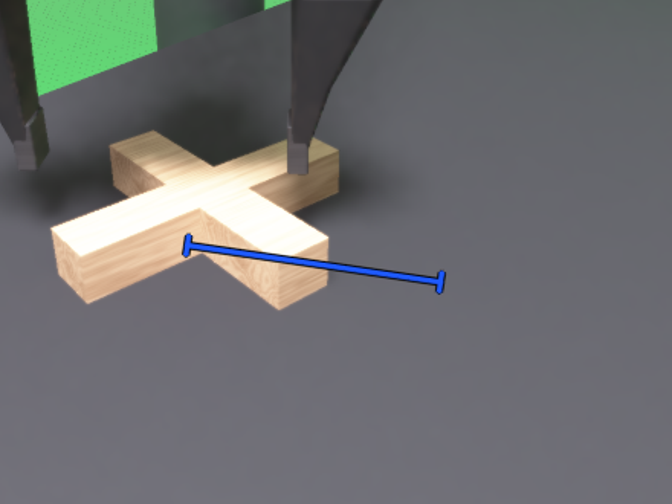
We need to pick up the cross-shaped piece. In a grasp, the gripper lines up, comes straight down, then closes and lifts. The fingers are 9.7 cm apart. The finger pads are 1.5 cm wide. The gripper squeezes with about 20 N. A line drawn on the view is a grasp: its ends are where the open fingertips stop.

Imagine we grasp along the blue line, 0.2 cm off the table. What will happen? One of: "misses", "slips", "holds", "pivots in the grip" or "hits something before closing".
hits something before closing
